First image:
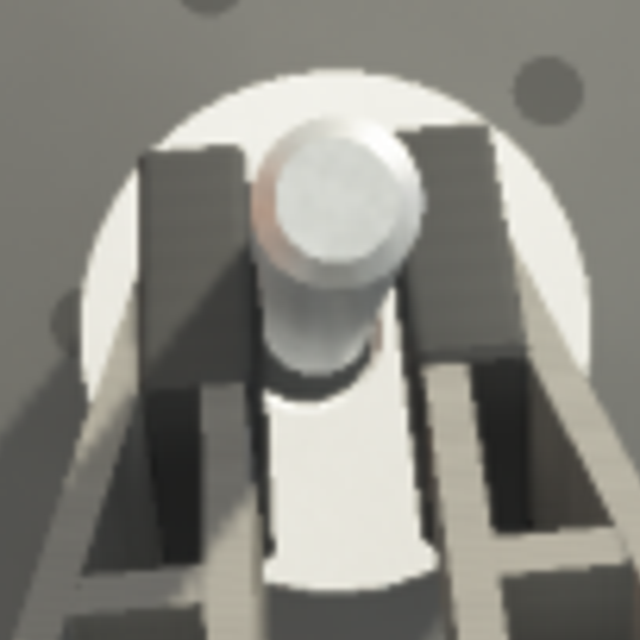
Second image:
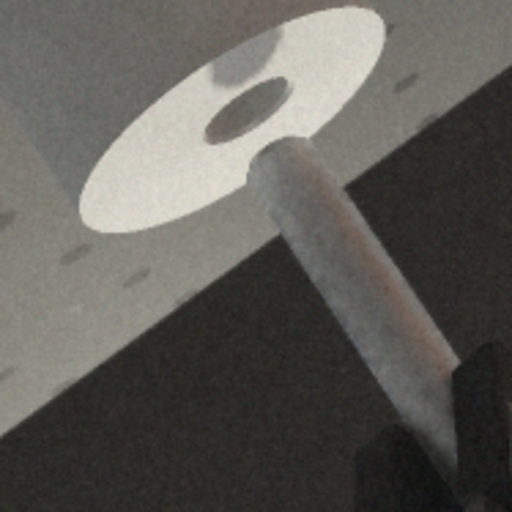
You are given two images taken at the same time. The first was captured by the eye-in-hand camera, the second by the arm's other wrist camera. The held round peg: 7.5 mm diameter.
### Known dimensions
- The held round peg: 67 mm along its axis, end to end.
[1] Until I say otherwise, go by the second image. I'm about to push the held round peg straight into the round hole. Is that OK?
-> Yes. It's lined up and straight, so guide it straight in.
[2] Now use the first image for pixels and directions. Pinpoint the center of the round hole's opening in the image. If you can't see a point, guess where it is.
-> [306, 333]
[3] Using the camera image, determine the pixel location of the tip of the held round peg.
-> [316, 319]
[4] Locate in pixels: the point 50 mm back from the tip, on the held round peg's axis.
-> [329, 240]
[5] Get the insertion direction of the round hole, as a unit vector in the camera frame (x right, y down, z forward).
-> [-0.02, 0.30, 0.95]
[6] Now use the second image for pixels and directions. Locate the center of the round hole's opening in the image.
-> [249, 110]
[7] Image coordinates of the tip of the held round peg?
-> [272, 152]
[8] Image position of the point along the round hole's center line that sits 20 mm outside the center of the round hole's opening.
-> [364, 271]
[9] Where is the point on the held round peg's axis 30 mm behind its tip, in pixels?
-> [440, 402]
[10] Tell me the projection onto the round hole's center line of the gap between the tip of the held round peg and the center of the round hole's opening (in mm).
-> 4.7 mm
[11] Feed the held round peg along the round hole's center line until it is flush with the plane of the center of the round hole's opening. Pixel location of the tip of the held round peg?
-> [247, 115]
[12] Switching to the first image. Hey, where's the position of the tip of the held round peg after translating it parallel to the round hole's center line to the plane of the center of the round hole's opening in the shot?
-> [316, 326]
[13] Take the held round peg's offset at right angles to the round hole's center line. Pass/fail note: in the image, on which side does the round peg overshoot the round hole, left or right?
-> Right
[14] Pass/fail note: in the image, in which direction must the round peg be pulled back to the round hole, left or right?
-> Left
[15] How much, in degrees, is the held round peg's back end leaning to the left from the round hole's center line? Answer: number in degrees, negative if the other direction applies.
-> -1
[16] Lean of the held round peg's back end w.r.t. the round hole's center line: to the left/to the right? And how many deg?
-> right, 1°
